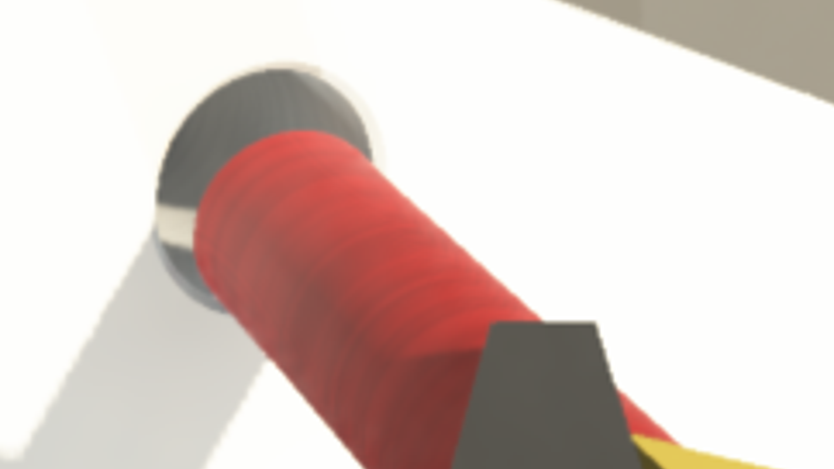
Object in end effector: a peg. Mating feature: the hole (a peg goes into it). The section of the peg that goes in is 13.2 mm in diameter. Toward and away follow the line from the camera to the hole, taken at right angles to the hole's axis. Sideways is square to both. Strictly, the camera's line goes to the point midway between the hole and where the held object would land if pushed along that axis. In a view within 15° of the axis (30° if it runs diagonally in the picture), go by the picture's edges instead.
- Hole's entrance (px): [272, 191]
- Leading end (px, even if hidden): [282, 218]
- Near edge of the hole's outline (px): [179, 135]
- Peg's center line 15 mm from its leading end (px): [370, 309]
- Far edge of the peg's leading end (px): [339, 252]
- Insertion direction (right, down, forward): [-0.56, -0.31, 0.77]
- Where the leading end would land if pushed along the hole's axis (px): [261, 205]
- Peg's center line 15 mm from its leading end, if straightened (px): [398, 288]
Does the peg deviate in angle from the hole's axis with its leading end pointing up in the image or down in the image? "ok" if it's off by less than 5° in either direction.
Up
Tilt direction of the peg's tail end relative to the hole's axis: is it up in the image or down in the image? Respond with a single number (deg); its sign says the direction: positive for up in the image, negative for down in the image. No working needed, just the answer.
-7
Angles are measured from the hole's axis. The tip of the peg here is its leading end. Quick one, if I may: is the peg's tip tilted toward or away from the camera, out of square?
Away
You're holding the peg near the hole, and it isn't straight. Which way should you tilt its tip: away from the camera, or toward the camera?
toward
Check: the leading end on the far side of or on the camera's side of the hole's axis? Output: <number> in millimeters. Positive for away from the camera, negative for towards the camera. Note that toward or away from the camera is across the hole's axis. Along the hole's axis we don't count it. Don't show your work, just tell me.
0
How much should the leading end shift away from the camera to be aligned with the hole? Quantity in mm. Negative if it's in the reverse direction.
0
